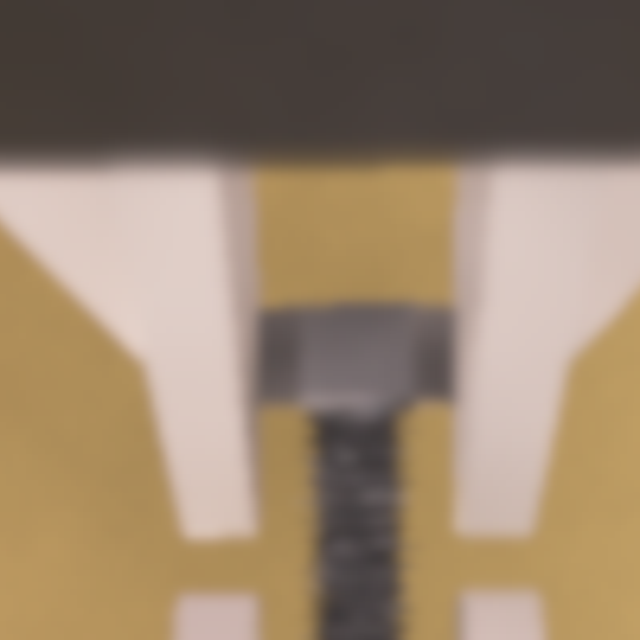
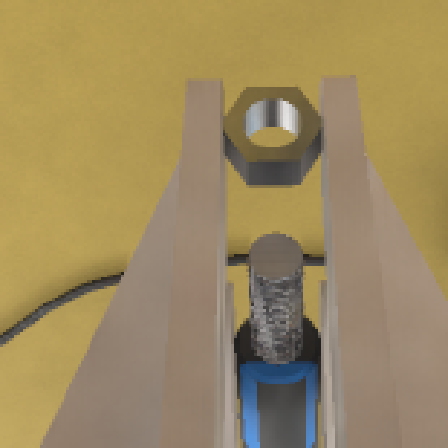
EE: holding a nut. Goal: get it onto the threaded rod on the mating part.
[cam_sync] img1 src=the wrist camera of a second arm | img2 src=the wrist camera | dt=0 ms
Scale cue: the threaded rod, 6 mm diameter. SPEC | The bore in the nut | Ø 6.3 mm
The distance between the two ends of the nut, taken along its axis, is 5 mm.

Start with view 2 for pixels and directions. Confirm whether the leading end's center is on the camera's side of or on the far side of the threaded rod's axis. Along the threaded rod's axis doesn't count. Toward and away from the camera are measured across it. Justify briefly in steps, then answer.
View 2: leading end at (273, 150), threaded rod at (275, 256)
View 1: leading end at (357, 406), threaded rod at (357, 400)
Let g be the gap along the axis, d the offset away from view 2's camera, and s the offset to the right in view 2
s ≈ 0.0 mm
In view 2 it looks 11.4 mm out along the axis: 0.51 g + 0.86 d = 11.4
In view 1 it looks -0.3 mm out along the axis: 1.0 g - 0.04 d = -0.3
Solving: g = 0.2 mm, d = 13.1 mm
Final answer: far side
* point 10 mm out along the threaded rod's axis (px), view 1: (355, 193)
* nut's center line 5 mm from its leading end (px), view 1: (356, 310)
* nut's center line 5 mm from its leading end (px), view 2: (272, 123)
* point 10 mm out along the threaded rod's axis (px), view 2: (274, 204)
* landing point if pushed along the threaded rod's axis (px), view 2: (273, 151)
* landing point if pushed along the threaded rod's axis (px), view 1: (357, 410)
